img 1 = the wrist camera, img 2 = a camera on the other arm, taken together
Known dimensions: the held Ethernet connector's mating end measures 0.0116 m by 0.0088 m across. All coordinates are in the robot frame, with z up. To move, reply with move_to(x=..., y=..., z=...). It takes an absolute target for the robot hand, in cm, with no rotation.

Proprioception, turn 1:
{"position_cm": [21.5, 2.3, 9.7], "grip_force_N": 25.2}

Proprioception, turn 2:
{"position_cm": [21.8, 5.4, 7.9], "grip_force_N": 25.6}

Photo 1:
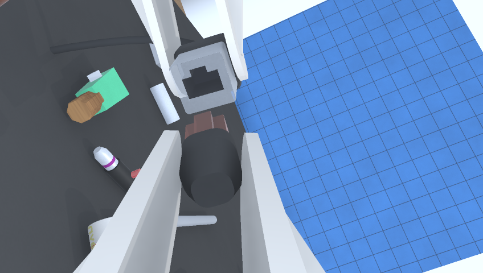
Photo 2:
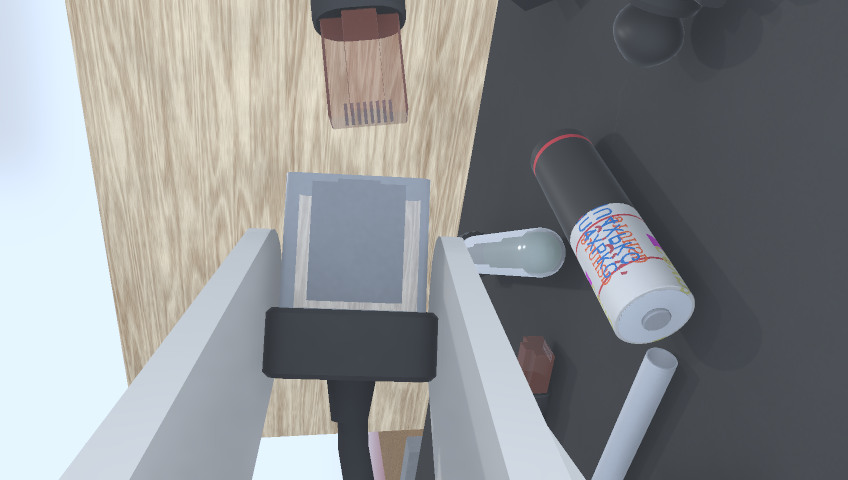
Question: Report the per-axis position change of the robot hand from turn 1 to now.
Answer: [0.3, 3.1, -1.8]

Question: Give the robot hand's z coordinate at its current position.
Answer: 7.9
